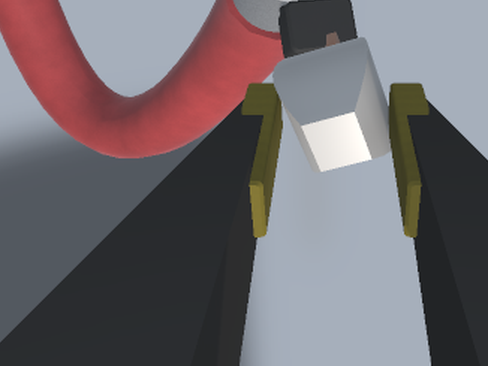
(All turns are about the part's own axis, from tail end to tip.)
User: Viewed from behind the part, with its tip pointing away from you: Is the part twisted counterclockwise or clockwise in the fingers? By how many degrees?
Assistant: 17.9° counterclockwise
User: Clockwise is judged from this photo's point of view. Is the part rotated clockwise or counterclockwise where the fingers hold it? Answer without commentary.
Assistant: counterclockwise
